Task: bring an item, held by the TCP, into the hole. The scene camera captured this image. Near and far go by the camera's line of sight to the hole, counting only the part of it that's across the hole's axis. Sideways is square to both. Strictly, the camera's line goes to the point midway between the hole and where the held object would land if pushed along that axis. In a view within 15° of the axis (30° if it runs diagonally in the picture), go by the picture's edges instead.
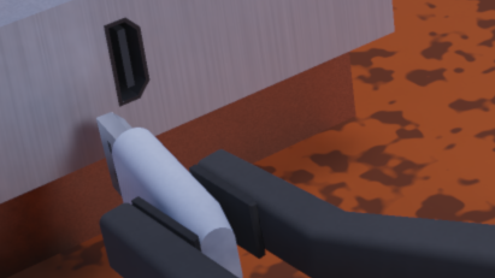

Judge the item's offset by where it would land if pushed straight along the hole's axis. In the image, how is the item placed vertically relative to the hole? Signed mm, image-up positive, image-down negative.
-12.8 mm
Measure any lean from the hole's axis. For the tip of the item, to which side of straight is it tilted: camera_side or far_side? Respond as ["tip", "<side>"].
["tip", "far_side"]
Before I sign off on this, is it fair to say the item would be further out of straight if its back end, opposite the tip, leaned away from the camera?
No
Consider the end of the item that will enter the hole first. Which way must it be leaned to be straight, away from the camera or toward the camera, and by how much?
Toward the camera, 3.5°
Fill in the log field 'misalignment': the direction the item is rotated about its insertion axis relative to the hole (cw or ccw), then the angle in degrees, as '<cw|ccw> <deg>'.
ccw 1.9
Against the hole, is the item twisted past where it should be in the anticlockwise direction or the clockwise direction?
anticlockwise
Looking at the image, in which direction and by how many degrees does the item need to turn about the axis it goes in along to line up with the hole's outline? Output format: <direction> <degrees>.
clockwise 1.9
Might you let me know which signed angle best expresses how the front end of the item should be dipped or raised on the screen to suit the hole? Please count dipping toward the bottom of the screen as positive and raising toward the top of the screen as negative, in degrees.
+5.0°
